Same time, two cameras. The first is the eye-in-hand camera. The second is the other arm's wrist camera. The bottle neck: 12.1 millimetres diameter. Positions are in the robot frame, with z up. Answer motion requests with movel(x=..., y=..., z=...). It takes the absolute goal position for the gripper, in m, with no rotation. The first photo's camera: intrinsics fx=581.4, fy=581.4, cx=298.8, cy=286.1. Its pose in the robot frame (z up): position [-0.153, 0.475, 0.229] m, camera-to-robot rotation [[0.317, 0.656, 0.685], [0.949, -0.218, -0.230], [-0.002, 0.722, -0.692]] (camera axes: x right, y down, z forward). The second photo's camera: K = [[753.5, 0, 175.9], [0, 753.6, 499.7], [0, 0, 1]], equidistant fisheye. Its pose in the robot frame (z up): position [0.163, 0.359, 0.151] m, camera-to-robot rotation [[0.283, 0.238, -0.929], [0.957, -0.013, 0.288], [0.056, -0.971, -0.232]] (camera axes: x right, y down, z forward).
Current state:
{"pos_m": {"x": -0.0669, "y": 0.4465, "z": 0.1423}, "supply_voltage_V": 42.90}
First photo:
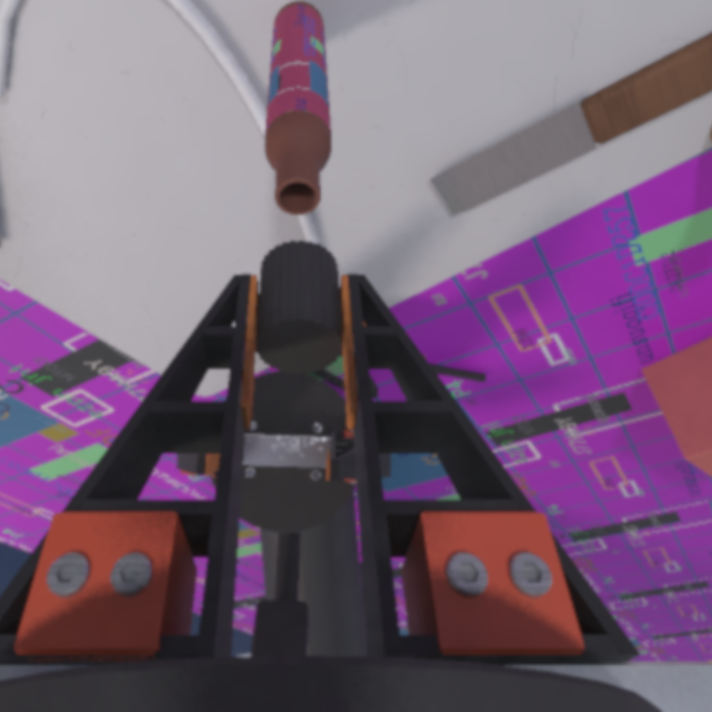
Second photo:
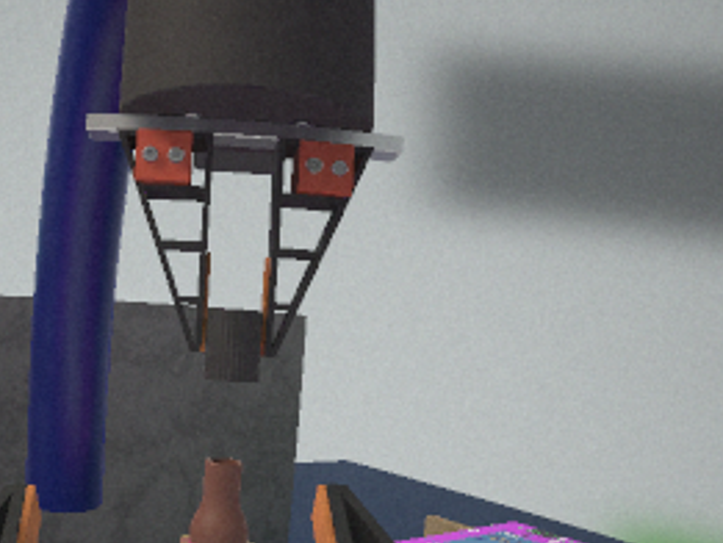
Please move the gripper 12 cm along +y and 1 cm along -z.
movel(x=-0.0669, y=0.5665, z=0.1323)
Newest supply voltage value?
42.90 V
